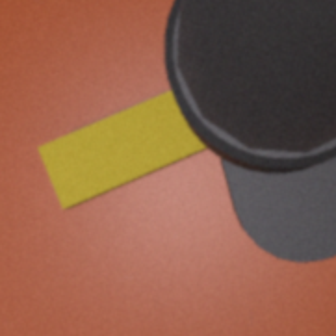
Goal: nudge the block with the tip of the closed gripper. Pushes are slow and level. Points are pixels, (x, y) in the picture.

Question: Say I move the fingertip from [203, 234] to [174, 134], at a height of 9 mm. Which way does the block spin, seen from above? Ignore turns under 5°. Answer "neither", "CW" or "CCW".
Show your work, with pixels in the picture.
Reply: In the picture, it goes mostly up.
The center of mass is at [132, 145].
The push's line passes right of the center of mass.
Pushing up, right of the center of mass, turns it counterclockwise.
Answer: CCW
